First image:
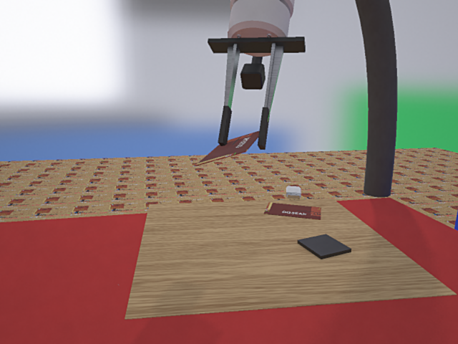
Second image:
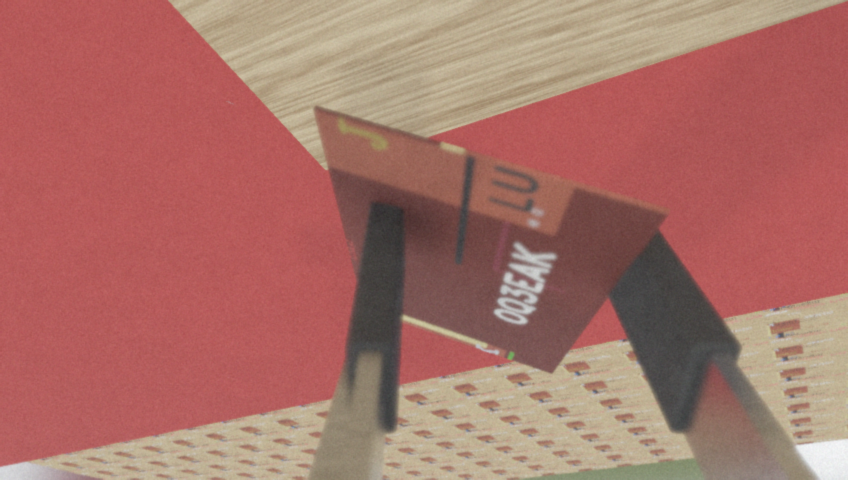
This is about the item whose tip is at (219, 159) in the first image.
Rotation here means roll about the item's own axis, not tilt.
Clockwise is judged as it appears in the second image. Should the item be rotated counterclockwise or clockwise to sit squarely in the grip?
counterclockwise
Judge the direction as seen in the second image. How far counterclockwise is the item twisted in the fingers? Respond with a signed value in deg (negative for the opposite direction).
-20
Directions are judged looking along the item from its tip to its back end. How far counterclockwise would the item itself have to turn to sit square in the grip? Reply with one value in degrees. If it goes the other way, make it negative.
-20
